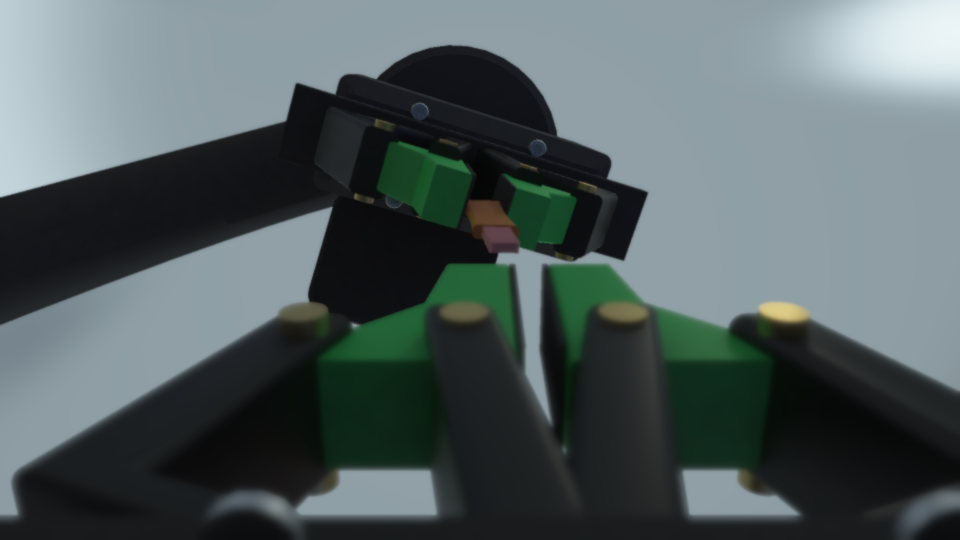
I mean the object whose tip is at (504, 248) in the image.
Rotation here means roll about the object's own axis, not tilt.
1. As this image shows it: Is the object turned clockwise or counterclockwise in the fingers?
Counterclockwise

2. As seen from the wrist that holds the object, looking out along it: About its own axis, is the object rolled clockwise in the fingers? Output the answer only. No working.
Yes

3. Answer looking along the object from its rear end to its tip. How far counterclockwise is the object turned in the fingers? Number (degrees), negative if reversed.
-15
